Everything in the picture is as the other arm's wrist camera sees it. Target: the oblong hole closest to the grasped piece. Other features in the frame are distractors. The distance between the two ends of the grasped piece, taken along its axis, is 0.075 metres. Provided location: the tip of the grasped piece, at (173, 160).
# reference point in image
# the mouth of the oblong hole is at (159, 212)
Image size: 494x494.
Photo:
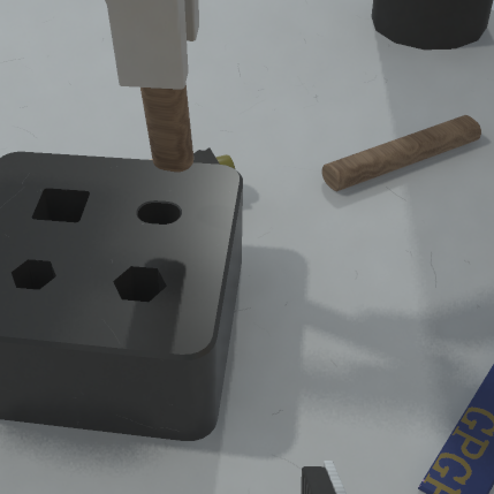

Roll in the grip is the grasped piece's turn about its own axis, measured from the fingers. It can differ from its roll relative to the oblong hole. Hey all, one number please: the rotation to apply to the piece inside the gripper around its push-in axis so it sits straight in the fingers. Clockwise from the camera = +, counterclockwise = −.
-7°
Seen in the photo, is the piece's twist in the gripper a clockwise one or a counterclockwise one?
It's a clockwise twist.
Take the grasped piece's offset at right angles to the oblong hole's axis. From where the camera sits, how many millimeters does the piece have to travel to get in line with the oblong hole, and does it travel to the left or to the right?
5.8 mm, to the left
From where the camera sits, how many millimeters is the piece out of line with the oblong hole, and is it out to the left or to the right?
5.8 mm, to the right
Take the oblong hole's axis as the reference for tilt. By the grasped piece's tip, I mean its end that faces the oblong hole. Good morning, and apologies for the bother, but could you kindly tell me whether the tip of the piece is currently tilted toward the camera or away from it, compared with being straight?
Away
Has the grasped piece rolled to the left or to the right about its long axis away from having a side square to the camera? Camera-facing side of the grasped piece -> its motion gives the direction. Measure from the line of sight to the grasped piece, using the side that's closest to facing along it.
Left
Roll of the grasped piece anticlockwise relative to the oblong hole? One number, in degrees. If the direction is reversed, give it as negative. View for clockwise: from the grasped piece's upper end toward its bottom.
-7
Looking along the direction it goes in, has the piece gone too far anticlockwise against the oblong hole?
No
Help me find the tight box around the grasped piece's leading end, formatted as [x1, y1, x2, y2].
[154, 148, 192, 171]
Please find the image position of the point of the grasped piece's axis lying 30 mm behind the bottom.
(164, 96)
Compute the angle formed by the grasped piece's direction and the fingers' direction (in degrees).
9°
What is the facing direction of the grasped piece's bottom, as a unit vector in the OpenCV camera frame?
[0.10, 0.54, 0.84]
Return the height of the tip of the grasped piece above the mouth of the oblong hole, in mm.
22.0 mm
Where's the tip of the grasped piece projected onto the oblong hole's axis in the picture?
(155, 160)
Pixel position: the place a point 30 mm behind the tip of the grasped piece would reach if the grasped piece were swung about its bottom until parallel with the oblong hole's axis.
(169, 80)
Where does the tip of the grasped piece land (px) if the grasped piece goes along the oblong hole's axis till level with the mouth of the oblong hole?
(175, 211)
